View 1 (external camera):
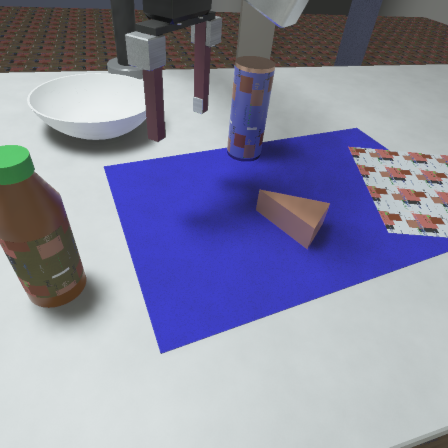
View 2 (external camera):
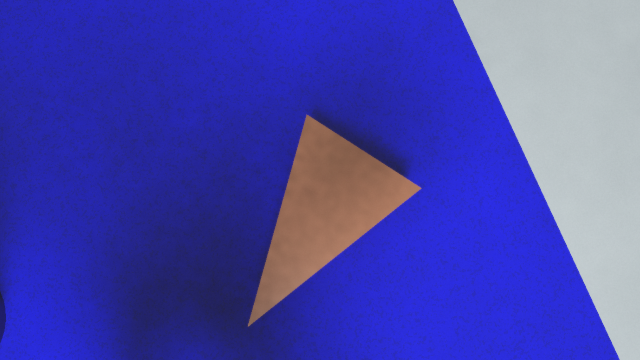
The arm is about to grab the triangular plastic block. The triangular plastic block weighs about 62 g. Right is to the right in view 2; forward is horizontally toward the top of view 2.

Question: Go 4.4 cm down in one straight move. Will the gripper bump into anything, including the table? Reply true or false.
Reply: false
